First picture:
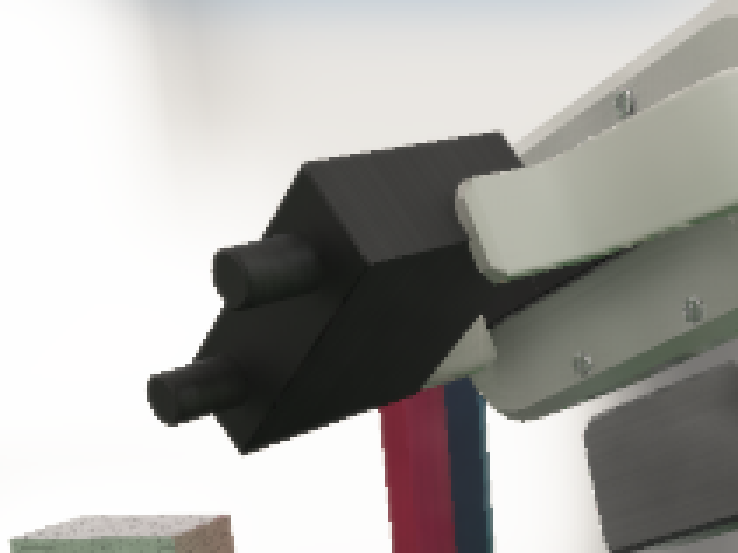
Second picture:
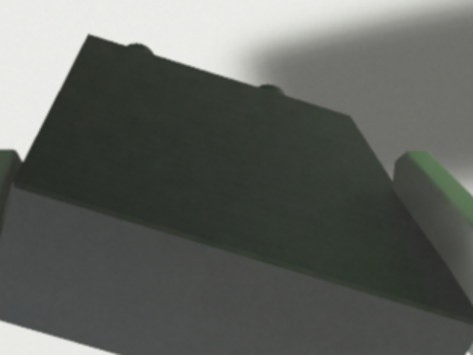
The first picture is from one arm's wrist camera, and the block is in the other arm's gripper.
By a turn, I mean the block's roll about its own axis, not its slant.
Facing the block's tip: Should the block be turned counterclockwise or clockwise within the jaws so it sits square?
Clockwise
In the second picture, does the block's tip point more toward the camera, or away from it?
Away
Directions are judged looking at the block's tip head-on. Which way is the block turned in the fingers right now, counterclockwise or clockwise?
Counterclockwise
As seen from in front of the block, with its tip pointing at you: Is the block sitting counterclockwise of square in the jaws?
Yes
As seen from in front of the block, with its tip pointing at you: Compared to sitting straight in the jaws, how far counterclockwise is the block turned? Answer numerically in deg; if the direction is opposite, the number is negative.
17
